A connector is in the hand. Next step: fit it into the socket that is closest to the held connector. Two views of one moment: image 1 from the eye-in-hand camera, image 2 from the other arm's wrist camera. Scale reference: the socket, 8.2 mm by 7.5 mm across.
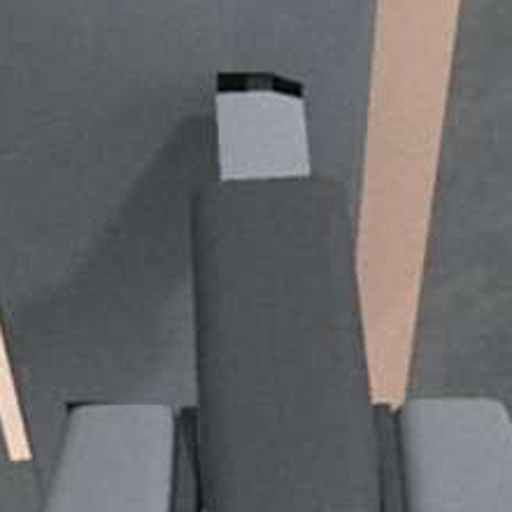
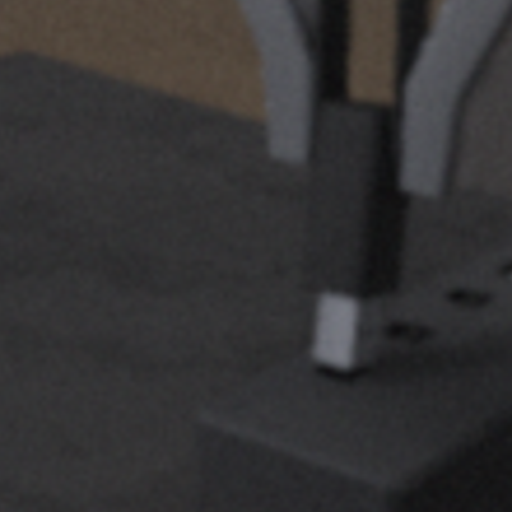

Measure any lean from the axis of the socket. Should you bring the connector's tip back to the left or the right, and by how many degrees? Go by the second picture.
The right, 2°
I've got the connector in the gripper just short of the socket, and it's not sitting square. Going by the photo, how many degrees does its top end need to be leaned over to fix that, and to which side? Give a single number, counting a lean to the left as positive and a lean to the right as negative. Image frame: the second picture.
2°
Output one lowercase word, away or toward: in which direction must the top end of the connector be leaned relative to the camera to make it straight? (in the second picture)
toward
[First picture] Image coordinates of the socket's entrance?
(260, 111)
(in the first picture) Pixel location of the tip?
(260, 123)
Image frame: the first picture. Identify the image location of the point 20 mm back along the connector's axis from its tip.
(274, 309)
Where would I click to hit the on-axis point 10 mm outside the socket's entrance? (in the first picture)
(260, 185)
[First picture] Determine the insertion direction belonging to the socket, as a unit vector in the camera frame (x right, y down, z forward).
[0.00, -0.78, 0.62]
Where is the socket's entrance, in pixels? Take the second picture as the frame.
(341, 370)
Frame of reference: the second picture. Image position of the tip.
(342, 360)
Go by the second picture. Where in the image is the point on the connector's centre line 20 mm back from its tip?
(355, 239)
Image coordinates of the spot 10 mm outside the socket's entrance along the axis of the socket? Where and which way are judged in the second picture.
(345, 312)
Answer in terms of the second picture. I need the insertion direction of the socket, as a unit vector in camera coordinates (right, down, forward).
[-0.05, 0.96, 0.26]
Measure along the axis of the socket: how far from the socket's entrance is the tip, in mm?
1.6 mm
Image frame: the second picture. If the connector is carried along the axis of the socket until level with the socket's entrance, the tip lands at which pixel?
(341, 370)
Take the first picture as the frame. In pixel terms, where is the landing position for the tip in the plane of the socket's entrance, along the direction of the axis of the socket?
(260, 112)
